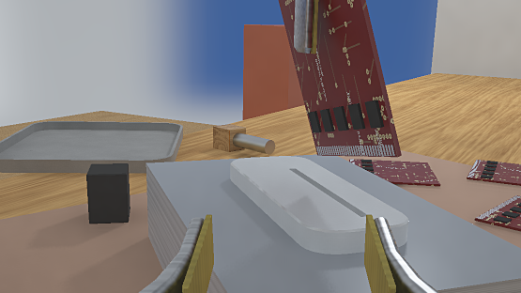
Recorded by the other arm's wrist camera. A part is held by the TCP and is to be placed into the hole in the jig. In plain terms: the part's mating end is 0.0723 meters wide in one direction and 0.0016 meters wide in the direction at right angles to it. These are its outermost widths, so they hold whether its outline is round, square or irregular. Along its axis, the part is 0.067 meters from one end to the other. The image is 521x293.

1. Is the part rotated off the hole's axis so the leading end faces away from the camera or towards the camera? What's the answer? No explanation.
towards
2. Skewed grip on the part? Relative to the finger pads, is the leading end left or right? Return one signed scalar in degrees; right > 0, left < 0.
+13
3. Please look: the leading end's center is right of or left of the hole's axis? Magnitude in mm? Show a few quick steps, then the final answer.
Leading end at [353, 155], hole at [323, 189]
Gap along the axis ≈ 19.9 mm
Pushed straight in, it lands at [350, 207]
Its miss has a component of 27.1 px right
Scale that way ≈ 2.53 px/mm
Offset = 27.1 / 2.53 = 10.7 mm
=> 10.7 mm right
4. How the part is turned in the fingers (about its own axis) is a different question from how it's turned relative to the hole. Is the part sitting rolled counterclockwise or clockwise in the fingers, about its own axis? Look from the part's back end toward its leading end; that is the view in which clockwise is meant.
clockwise
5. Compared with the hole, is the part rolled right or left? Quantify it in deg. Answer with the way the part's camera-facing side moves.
2° left
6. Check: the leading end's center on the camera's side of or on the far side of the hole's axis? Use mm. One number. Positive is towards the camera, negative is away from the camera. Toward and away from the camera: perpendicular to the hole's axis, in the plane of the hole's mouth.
+23.1
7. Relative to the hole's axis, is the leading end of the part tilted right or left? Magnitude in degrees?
17° right
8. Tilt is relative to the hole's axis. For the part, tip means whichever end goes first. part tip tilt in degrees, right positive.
17
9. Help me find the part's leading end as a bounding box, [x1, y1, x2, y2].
[318, 154, 399, 157]
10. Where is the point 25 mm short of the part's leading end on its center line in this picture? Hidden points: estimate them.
[337, 89]
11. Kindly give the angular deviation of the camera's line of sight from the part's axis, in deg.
84
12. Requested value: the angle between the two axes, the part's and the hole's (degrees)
18
